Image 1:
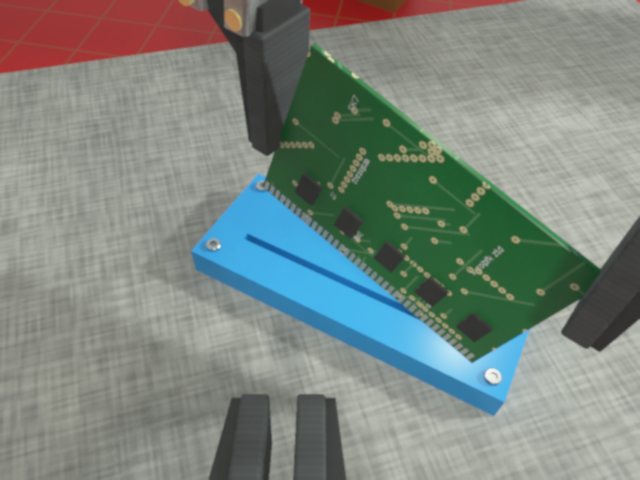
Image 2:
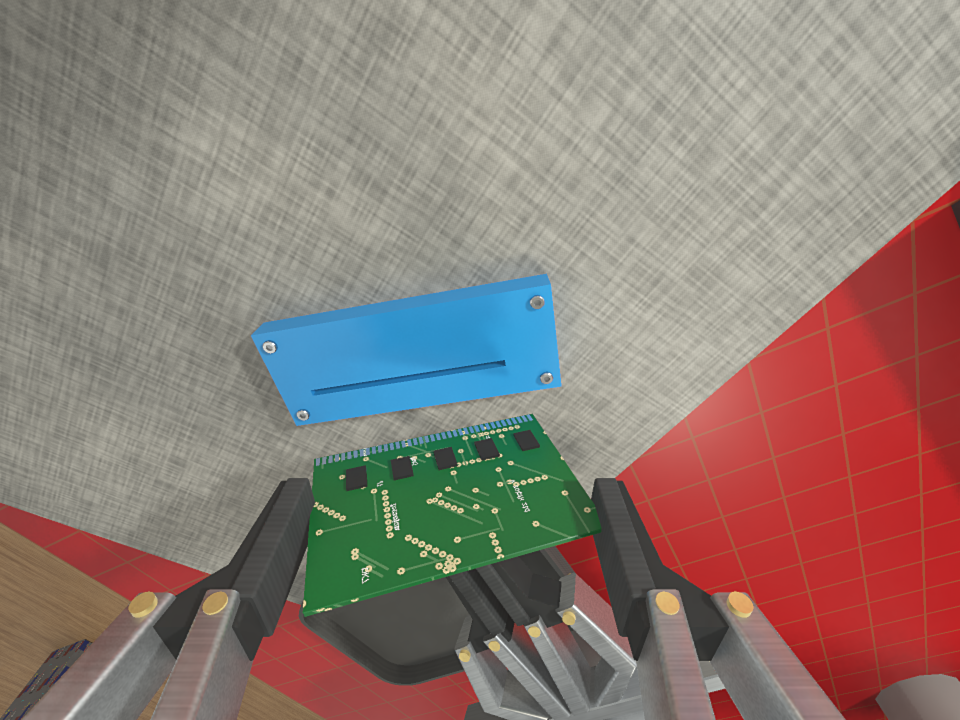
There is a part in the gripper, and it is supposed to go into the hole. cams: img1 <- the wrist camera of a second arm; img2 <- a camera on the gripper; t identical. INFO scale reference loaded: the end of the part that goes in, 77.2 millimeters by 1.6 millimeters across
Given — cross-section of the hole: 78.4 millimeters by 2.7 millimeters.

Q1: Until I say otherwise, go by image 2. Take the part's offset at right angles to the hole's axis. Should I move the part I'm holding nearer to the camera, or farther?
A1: I should move it nearer.
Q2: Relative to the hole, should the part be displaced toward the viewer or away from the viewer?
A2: Toward the viewer
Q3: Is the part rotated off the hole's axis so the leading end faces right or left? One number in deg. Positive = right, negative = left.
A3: -15
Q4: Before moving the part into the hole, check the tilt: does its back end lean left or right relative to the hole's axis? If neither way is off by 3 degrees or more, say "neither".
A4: Right
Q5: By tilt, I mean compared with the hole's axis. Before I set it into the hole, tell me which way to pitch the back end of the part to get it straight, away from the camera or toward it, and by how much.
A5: Away from the camera by 6°
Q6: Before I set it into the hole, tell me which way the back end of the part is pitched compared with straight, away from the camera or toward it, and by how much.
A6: Toward the camera by 6°
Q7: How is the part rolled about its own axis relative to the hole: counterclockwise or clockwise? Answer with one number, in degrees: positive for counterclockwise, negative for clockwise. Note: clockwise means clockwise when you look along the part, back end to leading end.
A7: -8
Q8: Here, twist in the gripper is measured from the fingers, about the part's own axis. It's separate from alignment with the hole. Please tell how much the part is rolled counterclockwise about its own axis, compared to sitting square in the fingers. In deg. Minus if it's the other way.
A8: 2
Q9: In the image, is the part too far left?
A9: No
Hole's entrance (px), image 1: [344, 281]
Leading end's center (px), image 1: [365, 271]
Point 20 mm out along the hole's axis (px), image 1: [349, 244]
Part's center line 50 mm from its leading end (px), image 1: [447, 168]
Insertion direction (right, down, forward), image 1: [-0.04, 0.62, 0.78]
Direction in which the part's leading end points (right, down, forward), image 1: [-0.28, 0.48, 0.83]
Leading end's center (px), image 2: [429, 436]
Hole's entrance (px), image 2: [406, 378]
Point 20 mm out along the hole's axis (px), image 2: [398, 409]
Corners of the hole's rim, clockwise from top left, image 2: [311, 390], [503, 360], [504, 366], [314, 395]
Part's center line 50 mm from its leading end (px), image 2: [464, 555]
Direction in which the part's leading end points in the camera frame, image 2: [-0.28, -0.45, 0.85]
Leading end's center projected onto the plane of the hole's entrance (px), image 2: [436, 395]
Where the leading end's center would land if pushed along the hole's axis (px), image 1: [357, 316]
